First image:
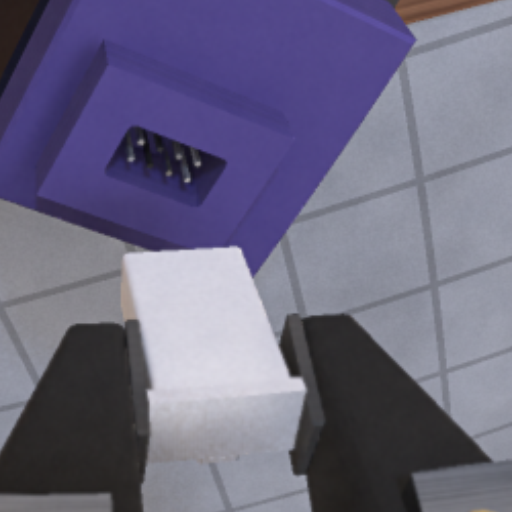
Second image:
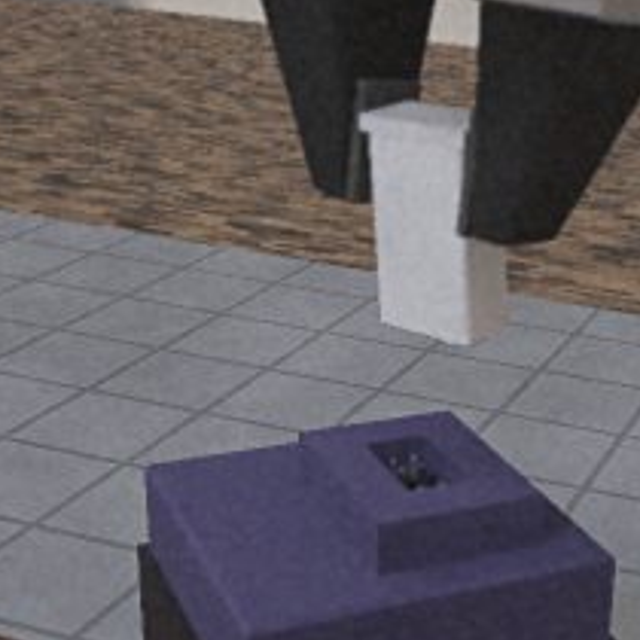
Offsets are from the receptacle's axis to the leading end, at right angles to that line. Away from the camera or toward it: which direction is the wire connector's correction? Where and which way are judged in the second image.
Toward the camera.
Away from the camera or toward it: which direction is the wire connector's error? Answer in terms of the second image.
Away from the camera.
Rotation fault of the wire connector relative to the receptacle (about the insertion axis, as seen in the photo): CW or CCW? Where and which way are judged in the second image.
CCW
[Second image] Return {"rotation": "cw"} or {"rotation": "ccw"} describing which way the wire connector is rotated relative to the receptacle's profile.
{"rotation": "ccw"}
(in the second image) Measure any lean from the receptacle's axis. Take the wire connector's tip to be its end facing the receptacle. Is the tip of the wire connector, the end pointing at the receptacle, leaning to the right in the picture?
Yes
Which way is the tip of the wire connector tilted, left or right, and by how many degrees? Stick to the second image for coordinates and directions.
Right, 4 degrees
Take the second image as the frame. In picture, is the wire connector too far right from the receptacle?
Yes
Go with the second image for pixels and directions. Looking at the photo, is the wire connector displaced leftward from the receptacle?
No
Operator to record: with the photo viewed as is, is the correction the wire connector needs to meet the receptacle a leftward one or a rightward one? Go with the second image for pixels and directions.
Leftward
